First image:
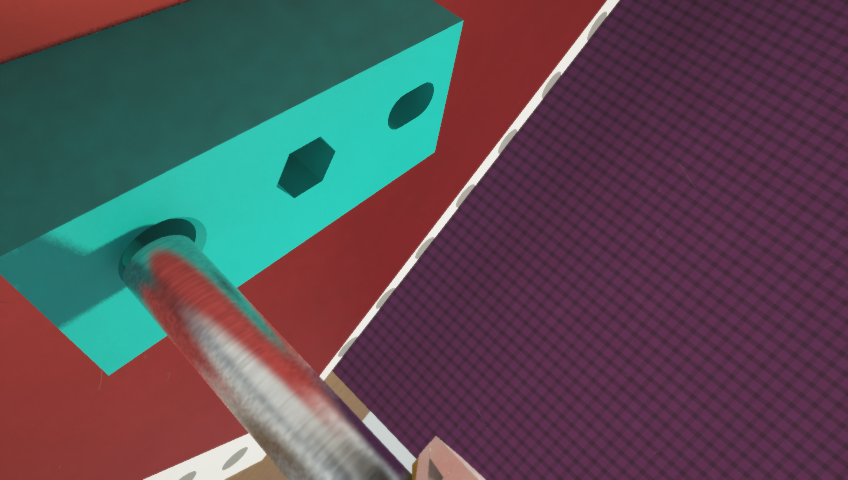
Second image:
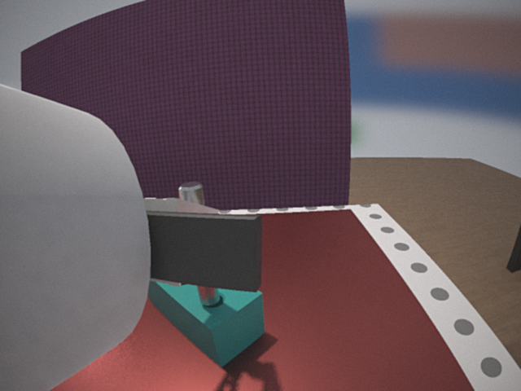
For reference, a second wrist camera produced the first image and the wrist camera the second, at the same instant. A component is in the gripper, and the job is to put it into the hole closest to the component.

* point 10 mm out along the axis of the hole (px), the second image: [210, 288]
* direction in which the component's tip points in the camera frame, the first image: [-0.72, -0.62, 0.31]
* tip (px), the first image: [156, 258]
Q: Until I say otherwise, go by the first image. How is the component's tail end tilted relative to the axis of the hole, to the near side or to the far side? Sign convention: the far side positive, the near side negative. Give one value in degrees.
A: 0.0
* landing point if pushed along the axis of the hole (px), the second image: [210, 303]
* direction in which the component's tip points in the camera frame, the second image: [0.05, 0.94, 0.32]
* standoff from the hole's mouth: 3 mm
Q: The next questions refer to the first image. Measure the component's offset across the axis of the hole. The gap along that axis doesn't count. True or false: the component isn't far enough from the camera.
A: True
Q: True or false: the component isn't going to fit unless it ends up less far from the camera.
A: False
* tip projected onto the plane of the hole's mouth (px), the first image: [147, 248]
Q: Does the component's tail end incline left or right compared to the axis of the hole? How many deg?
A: 0.0°
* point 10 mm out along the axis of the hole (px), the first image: [193, 284]
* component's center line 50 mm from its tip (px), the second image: [198, 238]
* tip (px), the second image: [210, 300]
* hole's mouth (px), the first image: [165, 252]
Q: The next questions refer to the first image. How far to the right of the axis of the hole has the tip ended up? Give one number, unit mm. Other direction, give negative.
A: -2
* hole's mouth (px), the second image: [212, 299]
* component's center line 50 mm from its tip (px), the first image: [327, 451]
